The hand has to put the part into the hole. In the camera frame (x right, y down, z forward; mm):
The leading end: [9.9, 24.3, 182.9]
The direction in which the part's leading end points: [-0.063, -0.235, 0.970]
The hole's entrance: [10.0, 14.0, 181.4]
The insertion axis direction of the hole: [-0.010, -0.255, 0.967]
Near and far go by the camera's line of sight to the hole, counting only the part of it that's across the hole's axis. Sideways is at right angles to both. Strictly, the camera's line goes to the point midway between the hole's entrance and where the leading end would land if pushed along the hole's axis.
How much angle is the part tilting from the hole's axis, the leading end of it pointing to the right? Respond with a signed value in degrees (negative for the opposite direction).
-3

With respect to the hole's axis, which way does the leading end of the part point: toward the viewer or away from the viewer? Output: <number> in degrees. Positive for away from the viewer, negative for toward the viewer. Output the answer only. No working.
1

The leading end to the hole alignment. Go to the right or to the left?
Right

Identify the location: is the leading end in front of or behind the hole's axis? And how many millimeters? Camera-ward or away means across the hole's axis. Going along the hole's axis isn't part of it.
10.1 mm behind
